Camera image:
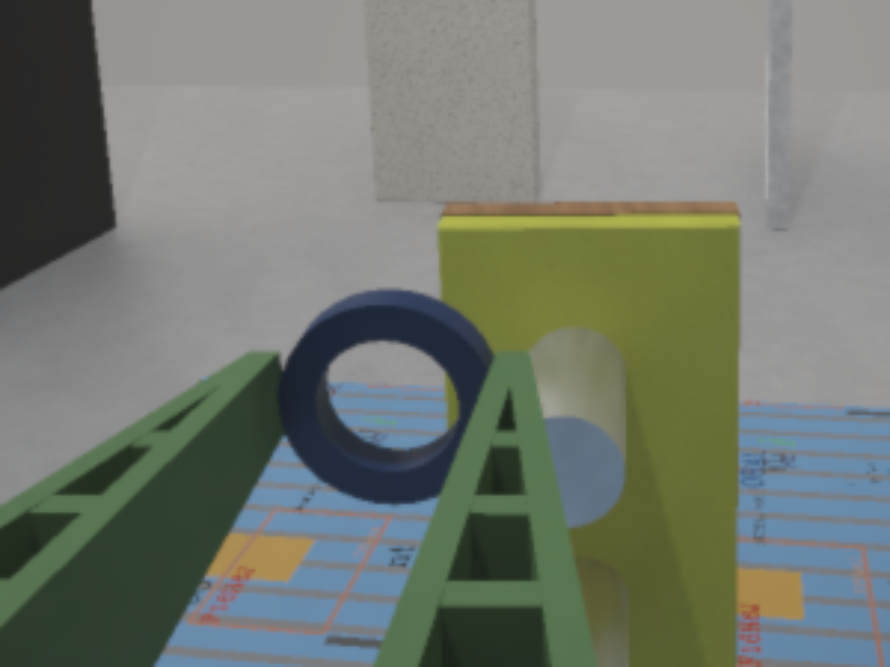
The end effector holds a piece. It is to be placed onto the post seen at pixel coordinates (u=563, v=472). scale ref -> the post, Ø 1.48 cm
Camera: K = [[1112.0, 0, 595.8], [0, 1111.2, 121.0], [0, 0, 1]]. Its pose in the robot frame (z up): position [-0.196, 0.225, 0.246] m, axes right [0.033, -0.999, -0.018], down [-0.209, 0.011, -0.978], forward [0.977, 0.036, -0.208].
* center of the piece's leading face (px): (396, 386)
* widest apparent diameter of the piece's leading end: 213 px
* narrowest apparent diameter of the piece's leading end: 190 px
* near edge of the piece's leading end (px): (419, 291)
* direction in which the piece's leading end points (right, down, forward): [0.03, -0.25, 0.97]
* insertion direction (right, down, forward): [0.03, -0.21, 0.98]
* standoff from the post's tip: 0.0085 m
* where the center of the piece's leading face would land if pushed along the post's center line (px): (411, 355)

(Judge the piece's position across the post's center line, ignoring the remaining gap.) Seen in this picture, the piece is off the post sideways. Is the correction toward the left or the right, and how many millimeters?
Toward the right, 21.2 mm

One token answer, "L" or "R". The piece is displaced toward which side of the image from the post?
L

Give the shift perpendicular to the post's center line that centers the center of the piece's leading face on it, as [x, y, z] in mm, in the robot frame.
[0.0, -17.7, -15.2]

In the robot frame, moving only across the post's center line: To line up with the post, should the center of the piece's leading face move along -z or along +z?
-z

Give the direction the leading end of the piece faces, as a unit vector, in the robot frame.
[1.00, 0.00, 0.04]

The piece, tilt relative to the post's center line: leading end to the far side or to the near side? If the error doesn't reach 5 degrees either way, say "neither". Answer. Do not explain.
neither

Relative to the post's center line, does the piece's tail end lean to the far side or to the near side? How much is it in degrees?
2 degrees to the far side

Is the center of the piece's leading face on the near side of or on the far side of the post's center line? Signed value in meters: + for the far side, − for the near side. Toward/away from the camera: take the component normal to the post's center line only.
-0.0096

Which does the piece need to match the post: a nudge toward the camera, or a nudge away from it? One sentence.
It needs a nudge away from the camera.
